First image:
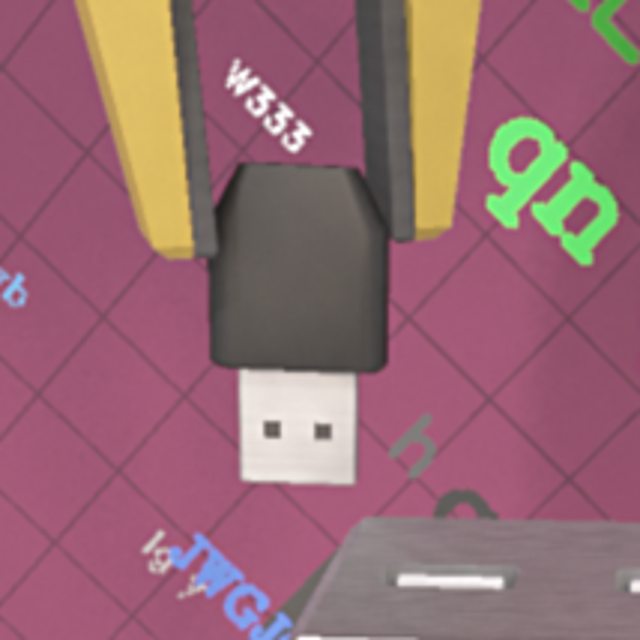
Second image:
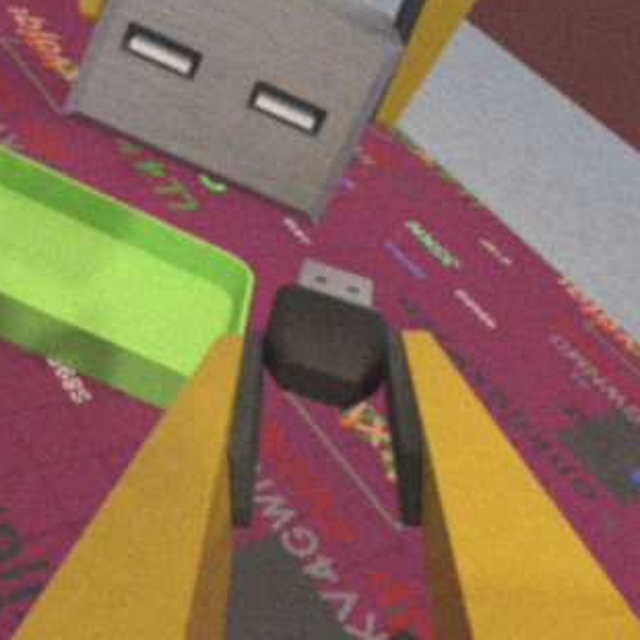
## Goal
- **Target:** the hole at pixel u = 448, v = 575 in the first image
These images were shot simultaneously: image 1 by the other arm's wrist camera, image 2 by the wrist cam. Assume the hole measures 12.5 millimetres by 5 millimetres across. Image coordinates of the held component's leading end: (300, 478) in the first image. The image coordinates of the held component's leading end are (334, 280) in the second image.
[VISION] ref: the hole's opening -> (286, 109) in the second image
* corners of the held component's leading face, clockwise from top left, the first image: (247, 471), (359, 475), (355, 486), (240, 481)
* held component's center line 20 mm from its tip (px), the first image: (299, 287)
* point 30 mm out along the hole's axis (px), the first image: (435, 240)
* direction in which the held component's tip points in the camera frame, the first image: [-0.05, 0.94, 0.32]
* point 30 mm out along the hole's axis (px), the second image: (280, 162)
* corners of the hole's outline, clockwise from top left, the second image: (257, 78), (329, 111), (315, 139), (244, 106)
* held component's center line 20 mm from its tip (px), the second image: (325, 341)
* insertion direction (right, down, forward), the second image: [0.03, -0.34, 0.94]
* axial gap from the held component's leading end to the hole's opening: 0.7 mm
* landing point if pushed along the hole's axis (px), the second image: (334, 278)
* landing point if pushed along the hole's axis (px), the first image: (301, 484)
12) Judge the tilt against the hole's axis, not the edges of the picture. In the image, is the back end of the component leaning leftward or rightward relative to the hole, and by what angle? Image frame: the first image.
Rightward, 4°
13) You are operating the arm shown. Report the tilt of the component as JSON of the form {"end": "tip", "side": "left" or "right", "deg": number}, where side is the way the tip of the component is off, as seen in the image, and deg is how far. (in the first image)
{"end": "tip", "side": "left", "deg": 4}
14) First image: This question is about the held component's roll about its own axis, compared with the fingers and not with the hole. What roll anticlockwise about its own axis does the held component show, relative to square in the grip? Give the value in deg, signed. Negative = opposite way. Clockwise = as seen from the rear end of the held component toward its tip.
-19
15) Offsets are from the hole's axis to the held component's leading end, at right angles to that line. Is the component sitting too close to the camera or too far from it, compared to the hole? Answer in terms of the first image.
Too far
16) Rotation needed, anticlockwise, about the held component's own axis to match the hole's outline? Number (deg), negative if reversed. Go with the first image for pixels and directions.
-7
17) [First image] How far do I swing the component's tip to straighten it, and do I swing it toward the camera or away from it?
5°, away from the camera
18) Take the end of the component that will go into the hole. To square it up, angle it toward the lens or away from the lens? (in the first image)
Away from the lens
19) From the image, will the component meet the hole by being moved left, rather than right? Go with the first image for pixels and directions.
No
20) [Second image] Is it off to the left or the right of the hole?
right
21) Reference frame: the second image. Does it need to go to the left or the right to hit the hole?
left
